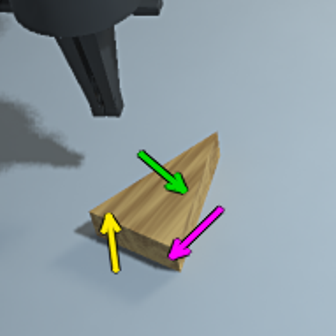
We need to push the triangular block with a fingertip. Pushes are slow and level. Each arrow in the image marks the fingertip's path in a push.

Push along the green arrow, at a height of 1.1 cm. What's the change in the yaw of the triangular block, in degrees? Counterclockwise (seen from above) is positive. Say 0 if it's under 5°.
-31
